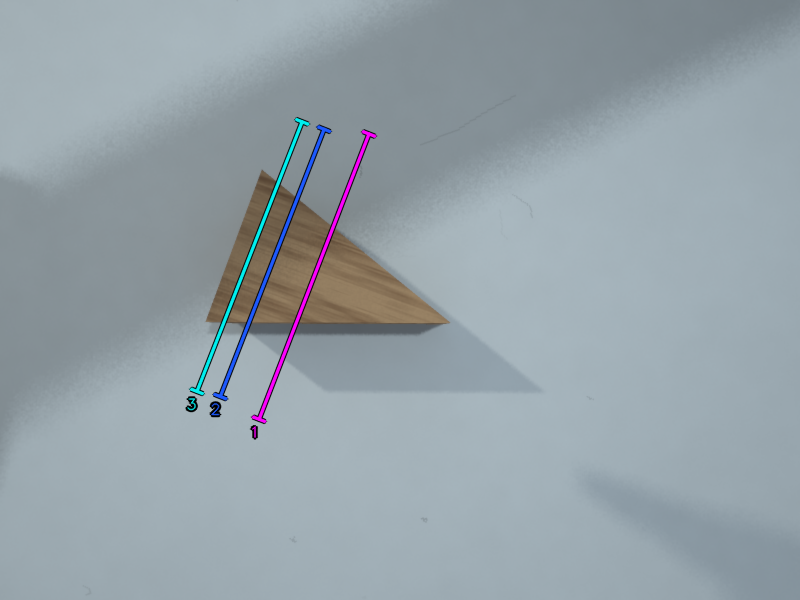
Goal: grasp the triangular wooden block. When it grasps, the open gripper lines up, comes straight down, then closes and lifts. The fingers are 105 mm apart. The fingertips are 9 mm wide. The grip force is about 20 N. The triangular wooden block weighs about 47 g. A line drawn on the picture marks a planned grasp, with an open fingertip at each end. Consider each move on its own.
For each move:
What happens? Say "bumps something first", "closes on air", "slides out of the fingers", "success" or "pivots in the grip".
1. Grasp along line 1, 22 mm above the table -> success
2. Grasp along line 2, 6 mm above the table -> success
